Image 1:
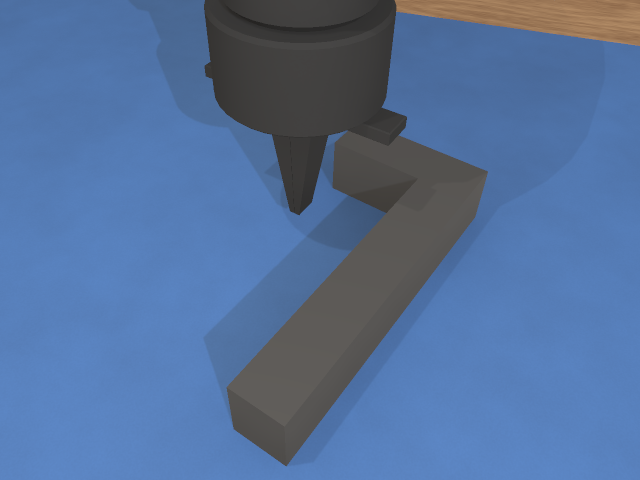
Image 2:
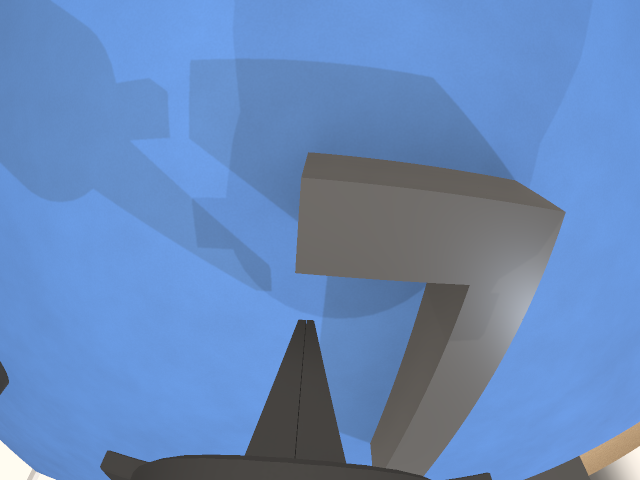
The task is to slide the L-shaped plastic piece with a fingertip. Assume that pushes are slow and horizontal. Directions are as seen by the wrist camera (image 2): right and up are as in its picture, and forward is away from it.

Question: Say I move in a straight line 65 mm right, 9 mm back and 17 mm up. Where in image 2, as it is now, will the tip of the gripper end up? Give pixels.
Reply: (490, 283)

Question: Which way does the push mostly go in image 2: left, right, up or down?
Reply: right

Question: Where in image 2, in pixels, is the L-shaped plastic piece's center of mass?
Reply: (431, 352)

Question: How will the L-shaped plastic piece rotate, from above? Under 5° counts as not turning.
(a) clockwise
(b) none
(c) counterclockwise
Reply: a
